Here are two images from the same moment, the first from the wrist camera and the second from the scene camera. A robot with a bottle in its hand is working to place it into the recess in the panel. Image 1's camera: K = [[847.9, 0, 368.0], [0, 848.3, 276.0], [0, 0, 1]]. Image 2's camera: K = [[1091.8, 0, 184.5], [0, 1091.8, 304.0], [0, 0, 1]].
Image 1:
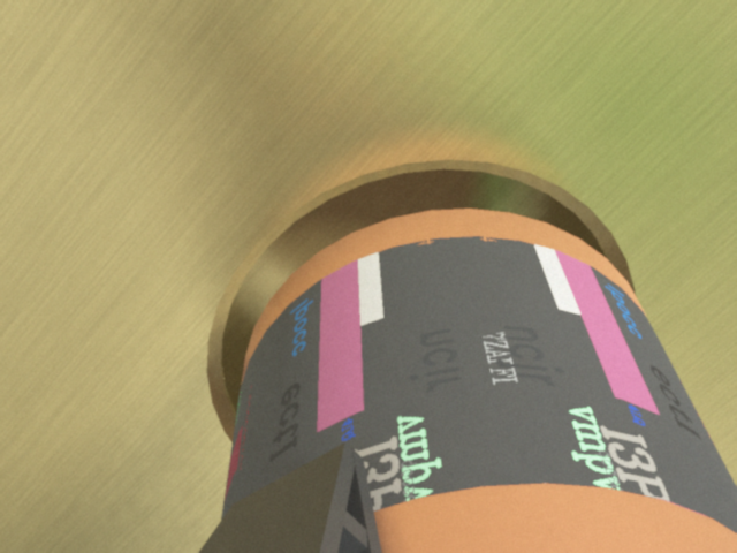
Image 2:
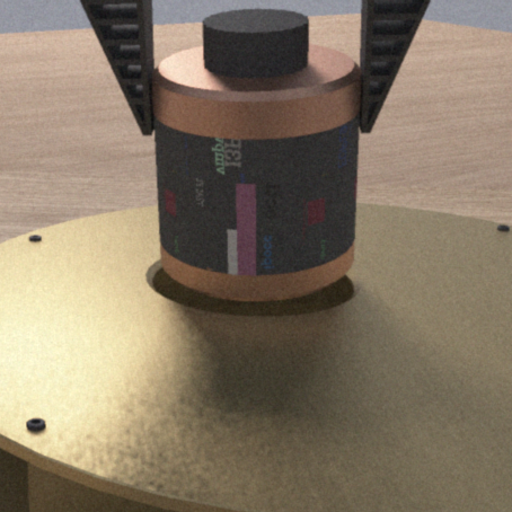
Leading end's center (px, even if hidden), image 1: (445, 378)
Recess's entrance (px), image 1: (427, 361)
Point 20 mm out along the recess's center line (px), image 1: (459, 454)
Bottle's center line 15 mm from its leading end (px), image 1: (458, 453)
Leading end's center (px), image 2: (256, 260)
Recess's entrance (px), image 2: (253, 277)
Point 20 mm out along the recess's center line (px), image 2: (255, 212)
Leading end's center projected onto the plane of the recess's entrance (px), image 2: (256, 275)
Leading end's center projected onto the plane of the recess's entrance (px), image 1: (438, 359)
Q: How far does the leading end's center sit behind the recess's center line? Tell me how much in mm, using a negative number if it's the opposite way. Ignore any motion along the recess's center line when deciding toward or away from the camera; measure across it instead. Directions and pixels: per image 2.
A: 1.5
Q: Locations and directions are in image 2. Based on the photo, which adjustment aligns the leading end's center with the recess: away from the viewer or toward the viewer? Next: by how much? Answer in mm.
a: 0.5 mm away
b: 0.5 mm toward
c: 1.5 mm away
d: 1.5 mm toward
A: d
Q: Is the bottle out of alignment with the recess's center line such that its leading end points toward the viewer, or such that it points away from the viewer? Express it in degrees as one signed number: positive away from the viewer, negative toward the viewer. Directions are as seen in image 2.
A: 6
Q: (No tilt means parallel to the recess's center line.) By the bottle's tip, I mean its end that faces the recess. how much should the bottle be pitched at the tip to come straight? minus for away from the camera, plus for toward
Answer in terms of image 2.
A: +6°
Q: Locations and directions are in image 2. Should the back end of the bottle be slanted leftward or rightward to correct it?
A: It should be slanted rightward.
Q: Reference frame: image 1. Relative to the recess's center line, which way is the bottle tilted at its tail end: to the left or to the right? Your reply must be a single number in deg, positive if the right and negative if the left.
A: -7
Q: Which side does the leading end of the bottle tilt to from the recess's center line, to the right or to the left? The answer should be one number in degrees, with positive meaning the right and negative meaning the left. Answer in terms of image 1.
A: 7
